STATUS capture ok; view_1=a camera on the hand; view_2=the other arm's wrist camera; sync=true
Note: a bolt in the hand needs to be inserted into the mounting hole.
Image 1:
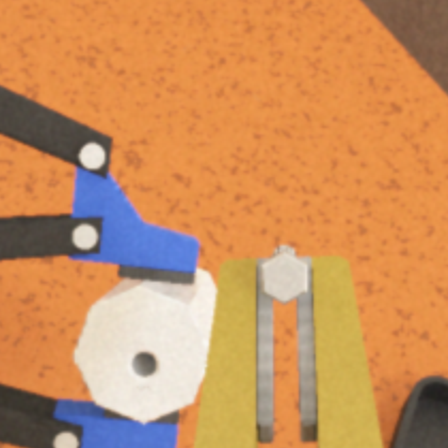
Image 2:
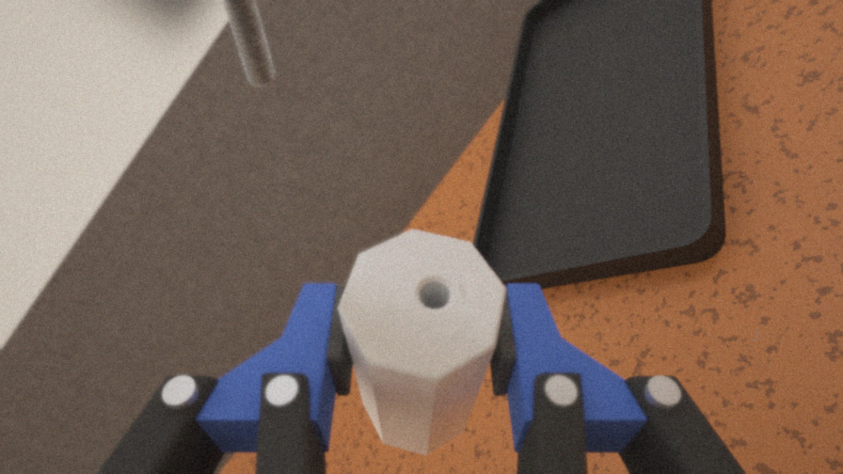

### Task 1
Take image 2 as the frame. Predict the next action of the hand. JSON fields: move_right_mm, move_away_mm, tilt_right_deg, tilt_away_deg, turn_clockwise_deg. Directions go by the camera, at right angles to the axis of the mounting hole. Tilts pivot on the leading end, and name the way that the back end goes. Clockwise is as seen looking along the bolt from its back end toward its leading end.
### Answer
{"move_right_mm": 20.7, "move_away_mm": -27.6, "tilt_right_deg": 0, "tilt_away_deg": 0, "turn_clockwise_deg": 0}
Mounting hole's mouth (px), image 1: [143, 365]
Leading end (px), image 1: [283, 257]
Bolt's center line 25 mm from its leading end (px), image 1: [284, 276]
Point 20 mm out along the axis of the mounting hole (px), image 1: [128, 389]
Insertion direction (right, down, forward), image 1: [0.10, -0.20, 0.97]
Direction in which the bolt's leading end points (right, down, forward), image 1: [0.10, -0.20, 0.97]
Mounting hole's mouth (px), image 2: [434, 293]
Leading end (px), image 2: [262, 78]
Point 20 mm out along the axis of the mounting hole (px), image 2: [441, 216]
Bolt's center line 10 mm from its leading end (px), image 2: [243, 14]
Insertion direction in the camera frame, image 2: [-0.02, 0.56, 0.83]
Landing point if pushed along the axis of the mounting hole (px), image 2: [291, 178]
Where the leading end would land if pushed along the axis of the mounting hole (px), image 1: [283, 244]
